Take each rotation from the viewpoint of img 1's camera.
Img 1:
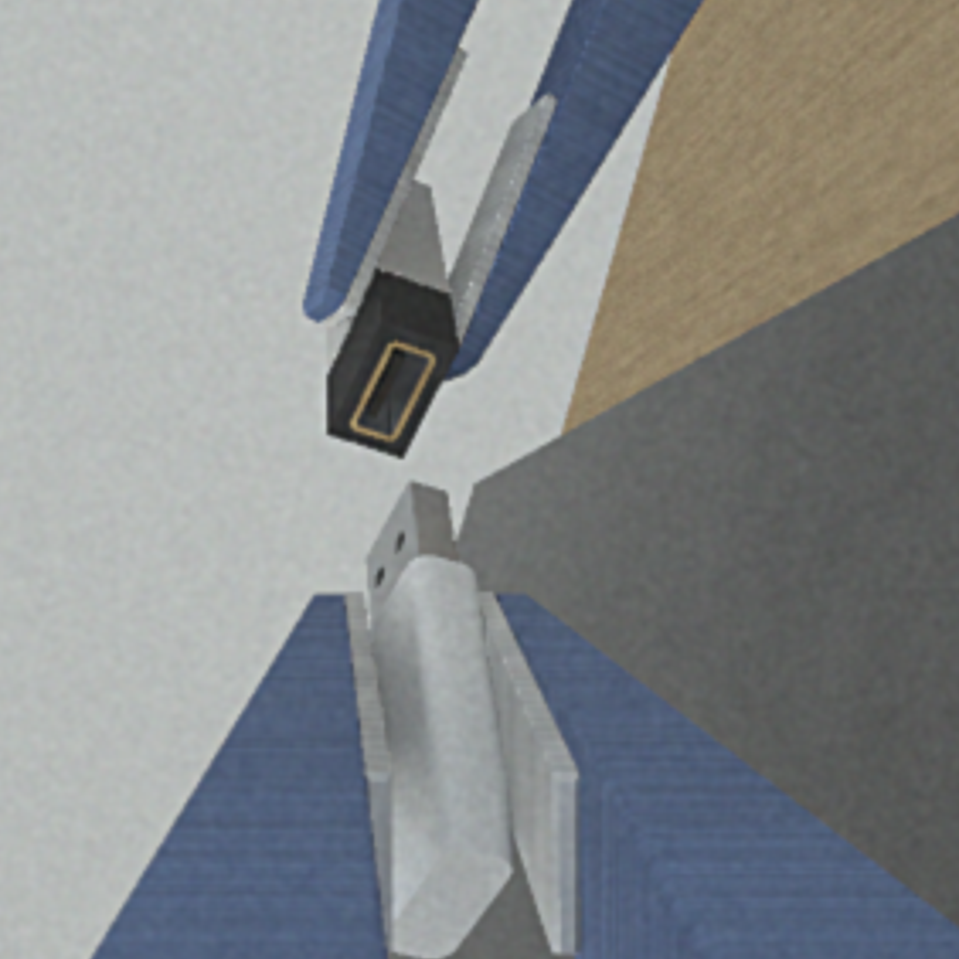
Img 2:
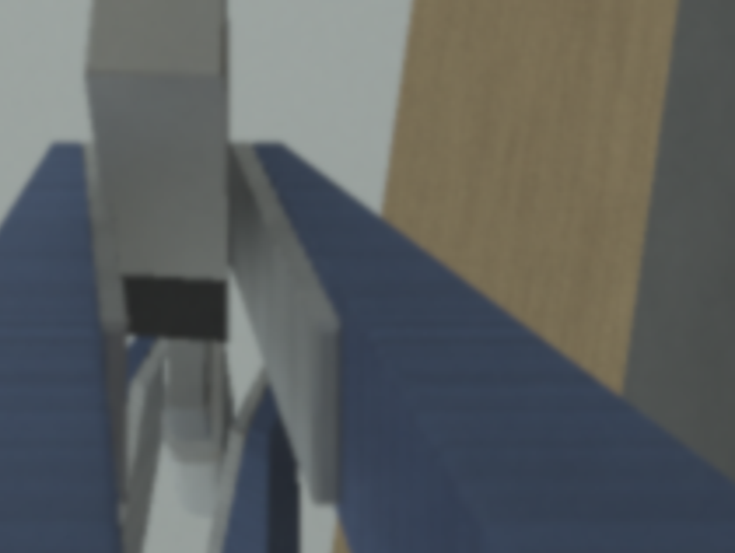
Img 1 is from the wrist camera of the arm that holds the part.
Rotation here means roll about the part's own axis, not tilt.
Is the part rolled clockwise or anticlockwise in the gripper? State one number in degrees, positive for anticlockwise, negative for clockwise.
-20.9
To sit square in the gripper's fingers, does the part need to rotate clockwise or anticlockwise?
Anticlockwise
